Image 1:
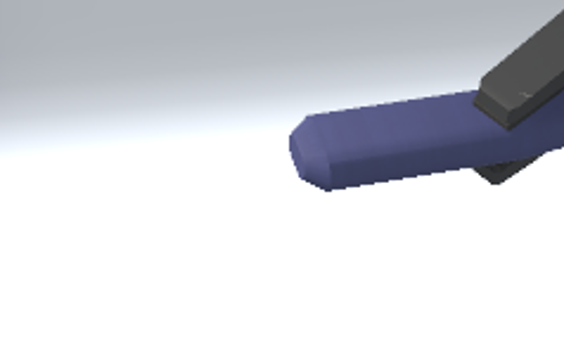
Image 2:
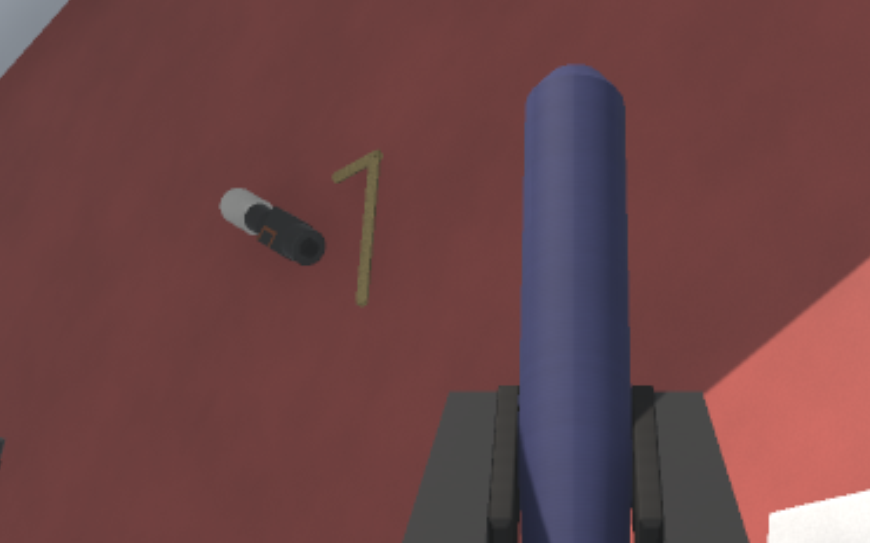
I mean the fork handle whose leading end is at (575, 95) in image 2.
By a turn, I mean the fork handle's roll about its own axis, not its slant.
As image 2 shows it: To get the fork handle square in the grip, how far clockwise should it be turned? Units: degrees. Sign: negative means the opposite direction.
1

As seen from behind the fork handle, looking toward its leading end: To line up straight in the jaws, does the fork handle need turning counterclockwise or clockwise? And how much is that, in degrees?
Clockwise, 1°
